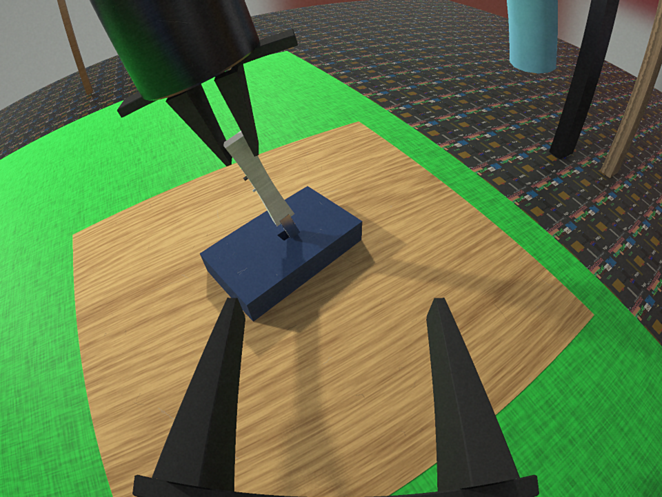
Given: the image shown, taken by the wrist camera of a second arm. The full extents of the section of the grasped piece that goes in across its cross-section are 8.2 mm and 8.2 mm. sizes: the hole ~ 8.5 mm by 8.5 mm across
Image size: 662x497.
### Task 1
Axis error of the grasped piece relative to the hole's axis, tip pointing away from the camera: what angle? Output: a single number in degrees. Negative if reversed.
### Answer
1
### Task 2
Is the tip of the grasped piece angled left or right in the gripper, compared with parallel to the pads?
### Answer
Right
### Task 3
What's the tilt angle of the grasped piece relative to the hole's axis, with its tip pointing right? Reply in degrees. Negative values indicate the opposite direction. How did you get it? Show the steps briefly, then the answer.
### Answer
Tip at [293, 232]
50 mm back along its center line: [263, 184]
If it were straight, that would be at [285, 177]
The difference has a component of 22.9 px left
At about 1.56 px/mm, that's 22.9 / 1.56 = 14.7 mm
Its top leans asin(14.7 / 50) = 17° that way, so its tip points right
Answer: 17
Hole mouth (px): [284, 235]
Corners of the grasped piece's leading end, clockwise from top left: [286, 232], [295, 226], [300, 232], [291, 238]
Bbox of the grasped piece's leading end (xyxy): [286, 226, 300, 238]
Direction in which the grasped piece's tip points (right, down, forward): [0.31, 0.58, 0.76]
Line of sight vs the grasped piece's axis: 47 degrees
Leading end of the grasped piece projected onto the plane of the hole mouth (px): [293, 234]
